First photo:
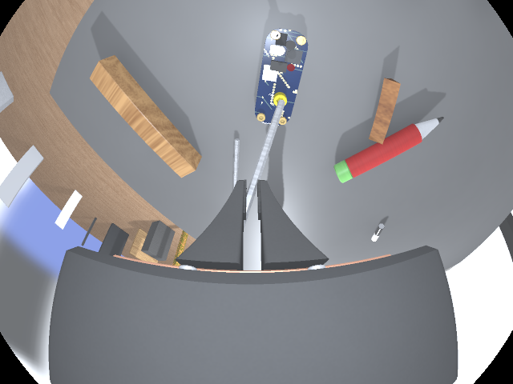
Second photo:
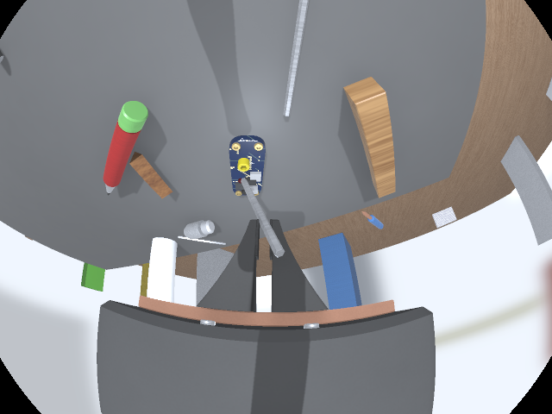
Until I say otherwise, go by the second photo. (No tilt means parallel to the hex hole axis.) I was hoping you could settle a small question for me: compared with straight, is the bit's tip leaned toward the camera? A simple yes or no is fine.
No

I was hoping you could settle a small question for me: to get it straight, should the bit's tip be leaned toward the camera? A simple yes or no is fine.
Yes

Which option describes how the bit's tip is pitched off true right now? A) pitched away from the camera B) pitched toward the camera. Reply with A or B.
A

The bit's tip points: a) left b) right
a

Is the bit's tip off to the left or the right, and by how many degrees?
The left, 10°

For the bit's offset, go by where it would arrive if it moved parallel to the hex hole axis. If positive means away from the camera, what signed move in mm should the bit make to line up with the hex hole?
-3 mm

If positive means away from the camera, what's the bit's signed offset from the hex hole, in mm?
+3 mm

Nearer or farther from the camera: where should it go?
nearer
